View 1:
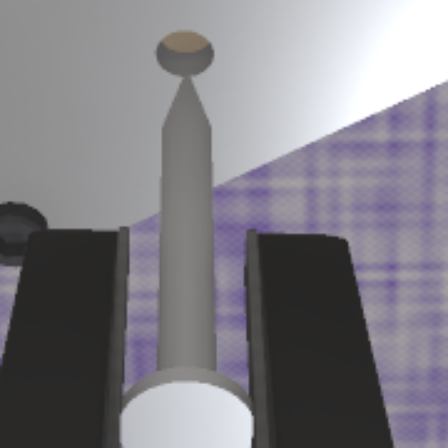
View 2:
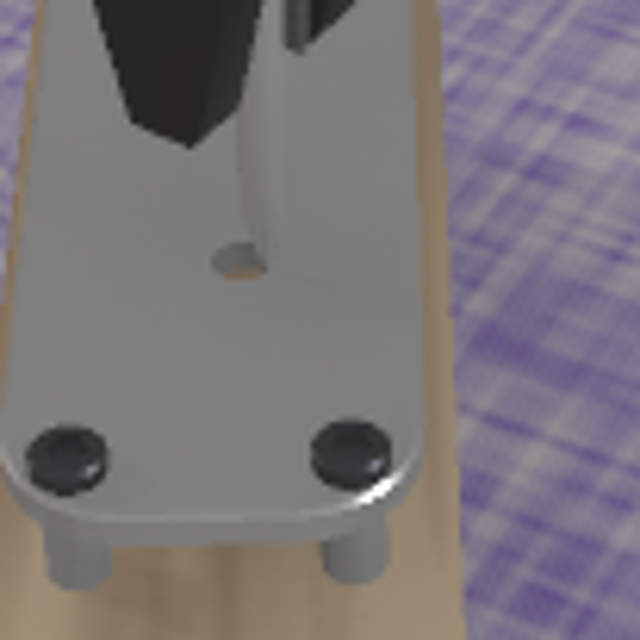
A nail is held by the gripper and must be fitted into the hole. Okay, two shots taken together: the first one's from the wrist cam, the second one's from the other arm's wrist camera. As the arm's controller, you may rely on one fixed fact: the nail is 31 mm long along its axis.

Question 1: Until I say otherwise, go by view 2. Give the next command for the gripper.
Shift the nail 2 mm left and 1 mm away from the camera. Then slide it straight in.
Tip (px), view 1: (186, 77)
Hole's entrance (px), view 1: (184, 54)
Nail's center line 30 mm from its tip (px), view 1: (186, 414)
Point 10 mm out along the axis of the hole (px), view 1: (182, 146)
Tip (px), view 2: (267, 268)
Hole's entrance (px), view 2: (242, 261)
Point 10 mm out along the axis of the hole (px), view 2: (236, 161)
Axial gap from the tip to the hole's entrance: 0 mm
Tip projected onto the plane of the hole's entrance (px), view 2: (267, 269)
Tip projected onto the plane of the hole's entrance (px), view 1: (186, 75)
